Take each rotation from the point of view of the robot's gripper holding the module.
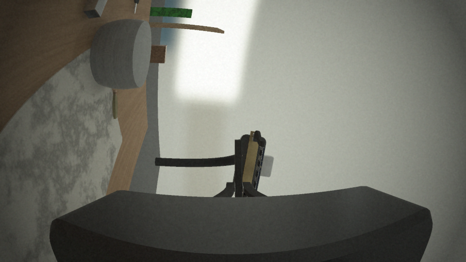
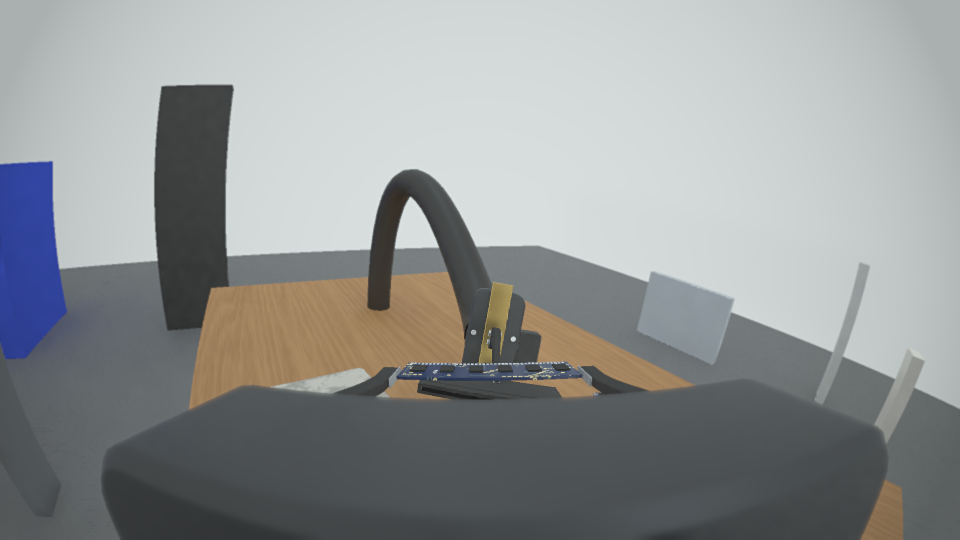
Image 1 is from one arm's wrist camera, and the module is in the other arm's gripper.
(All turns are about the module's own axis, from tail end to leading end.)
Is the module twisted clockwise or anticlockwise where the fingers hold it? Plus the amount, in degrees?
0 degrees
